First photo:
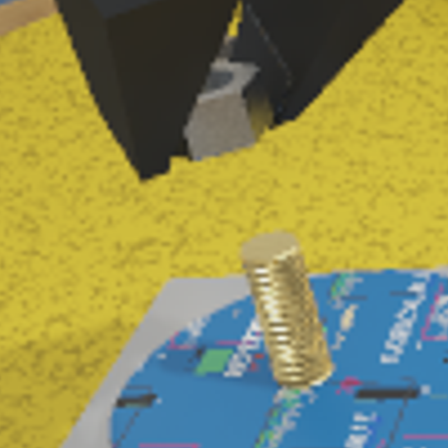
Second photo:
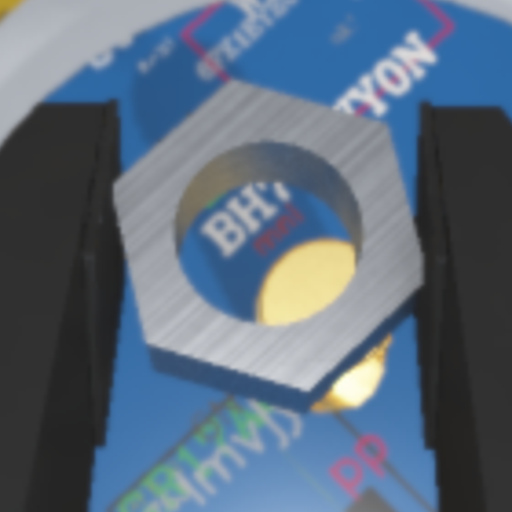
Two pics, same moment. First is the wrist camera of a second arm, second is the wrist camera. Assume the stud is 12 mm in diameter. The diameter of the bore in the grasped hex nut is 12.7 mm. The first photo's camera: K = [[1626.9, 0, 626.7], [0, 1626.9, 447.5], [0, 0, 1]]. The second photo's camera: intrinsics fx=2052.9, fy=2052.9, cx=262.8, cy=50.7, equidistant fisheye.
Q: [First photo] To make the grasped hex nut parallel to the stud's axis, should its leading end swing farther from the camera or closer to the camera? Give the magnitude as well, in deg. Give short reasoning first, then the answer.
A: If it were straight, the grasped hex nut would be seen about 67° from end-on
It's seen about 70° from end-on
Its rear end leans 70 - 67 = 3° farther from the camera, so its leading end points closer to the camera
=> Farther, 3°

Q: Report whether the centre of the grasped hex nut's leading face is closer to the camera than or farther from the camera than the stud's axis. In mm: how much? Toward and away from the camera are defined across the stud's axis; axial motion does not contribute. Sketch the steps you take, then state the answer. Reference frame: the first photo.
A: Leading end at [215, 137], stud at [268, 245]
Gap along the axis ≈ 25.0 mm
Pushed straight on, it lands at [250, 257]
Its miss has a component of 7.1 px closer to the camera
Scale that way ≈ 2.46 px/mm
Offset = 7.1 / 2.46 = 2.9 mm
=> Closer, 2.9 mm
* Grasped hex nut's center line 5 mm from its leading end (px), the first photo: [207, 111]
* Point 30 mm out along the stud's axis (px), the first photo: [227, 100]
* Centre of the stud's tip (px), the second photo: [327, 306]
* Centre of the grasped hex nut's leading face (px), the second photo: [267, 267]
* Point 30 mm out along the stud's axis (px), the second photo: [333, 237]
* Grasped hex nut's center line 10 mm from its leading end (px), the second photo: [268, 232]
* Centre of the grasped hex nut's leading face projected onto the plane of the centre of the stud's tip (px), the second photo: [271, 320]
